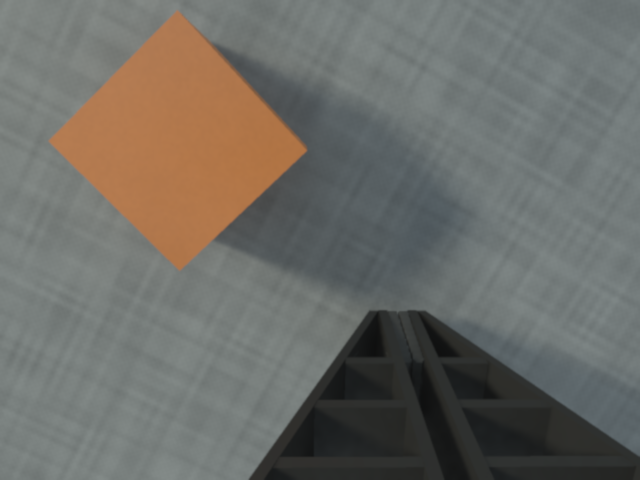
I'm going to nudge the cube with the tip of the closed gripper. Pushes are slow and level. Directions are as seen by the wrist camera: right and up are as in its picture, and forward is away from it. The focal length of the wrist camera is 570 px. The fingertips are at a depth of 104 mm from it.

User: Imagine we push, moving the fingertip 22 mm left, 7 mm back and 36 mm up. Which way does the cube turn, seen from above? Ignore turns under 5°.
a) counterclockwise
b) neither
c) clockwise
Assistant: a

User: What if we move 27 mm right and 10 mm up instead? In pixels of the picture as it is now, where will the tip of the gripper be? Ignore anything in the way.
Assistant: (545, 292)

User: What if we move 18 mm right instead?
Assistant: (495, 346)
